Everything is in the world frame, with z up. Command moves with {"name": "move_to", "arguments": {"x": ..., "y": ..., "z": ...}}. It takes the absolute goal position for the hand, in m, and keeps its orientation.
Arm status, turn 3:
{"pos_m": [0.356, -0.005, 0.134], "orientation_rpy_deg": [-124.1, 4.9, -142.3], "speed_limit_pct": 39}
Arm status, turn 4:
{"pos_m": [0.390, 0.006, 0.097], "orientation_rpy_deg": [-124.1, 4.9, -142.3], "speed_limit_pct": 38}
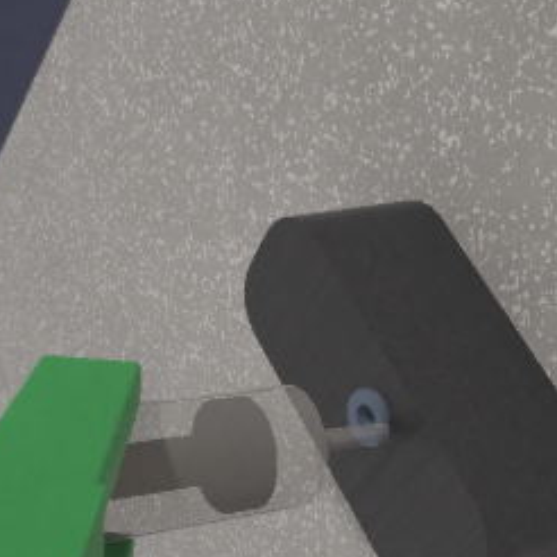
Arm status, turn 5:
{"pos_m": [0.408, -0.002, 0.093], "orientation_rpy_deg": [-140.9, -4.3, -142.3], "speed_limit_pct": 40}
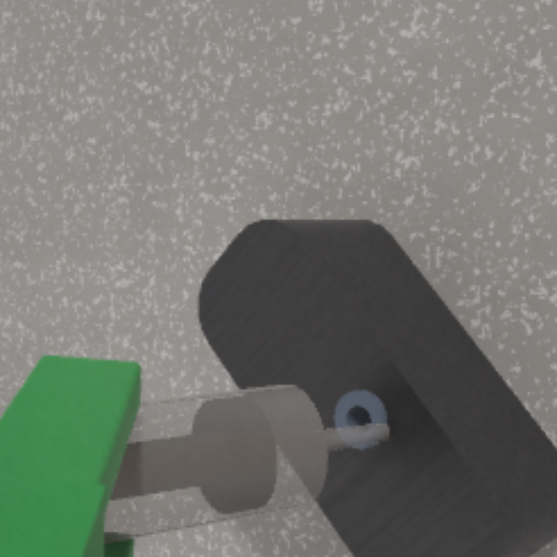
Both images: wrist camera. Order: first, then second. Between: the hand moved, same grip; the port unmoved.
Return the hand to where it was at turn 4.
{"name": "move_to", "arguments": {"x": 0.390, "y": 0.006, "z": 0.097}}
